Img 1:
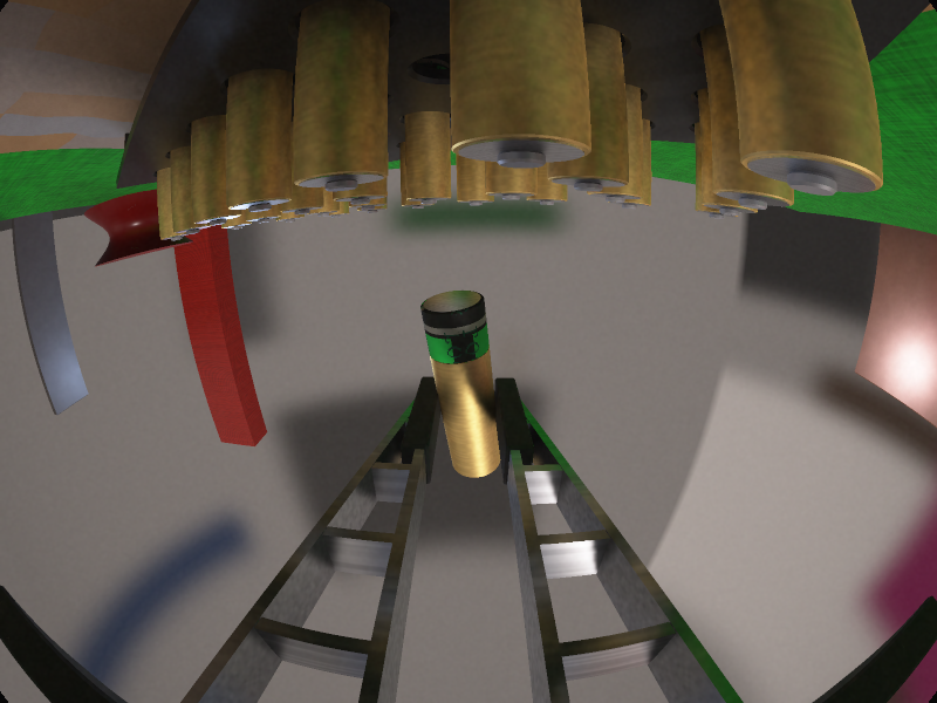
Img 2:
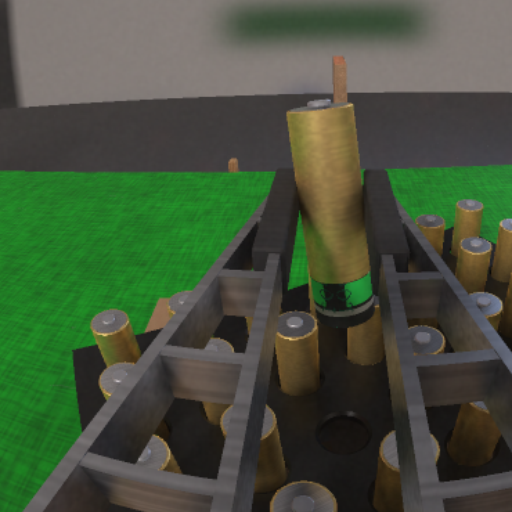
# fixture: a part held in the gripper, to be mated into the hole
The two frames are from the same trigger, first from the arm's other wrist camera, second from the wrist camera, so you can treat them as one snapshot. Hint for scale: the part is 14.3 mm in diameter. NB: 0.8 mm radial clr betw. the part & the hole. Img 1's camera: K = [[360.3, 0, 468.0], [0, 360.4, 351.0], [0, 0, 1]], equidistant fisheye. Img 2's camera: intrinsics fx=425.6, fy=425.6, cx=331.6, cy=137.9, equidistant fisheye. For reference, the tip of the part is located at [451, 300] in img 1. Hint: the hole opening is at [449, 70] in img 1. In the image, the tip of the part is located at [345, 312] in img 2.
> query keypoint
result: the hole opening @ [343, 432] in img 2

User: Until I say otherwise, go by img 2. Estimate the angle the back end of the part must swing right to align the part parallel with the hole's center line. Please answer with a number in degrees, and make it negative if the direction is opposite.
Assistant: 6

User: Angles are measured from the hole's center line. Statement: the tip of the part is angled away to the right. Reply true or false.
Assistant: true

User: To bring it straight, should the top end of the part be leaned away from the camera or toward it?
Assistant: Lean it 8 degrees toward the camera.

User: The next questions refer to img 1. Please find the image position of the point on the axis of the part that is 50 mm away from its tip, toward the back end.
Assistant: [476, 460]

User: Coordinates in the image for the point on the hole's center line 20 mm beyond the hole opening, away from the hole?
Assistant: [450, 154]

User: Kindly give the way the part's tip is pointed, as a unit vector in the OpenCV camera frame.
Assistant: [-0.12, -0.87, -0.48]

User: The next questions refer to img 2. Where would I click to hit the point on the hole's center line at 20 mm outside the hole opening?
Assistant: [343, 395]

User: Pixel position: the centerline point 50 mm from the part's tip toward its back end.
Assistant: [319, 106]

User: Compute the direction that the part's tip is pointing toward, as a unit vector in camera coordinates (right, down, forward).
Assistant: [0.12, 0.98, 0.15]

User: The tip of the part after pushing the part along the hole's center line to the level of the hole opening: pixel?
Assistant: [345, 430]

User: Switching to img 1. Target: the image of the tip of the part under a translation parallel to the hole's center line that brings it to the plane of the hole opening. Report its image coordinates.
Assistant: [447, 71]

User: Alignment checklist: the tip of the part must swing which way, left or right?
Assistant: right

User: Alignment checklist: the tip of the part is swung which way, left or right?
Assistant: left
